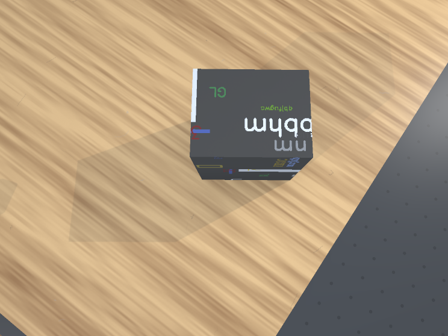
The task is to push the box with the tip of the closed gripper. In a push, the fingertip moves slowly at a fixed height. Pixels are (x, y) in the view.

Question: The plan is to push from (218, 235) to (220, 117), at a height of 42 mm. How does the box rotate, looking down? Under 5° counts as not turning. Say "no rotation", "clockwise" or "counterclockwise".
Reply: clockwise

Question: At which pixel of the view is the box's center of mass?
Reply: (248, 132)

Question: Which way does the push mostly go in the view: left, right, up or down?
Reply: up
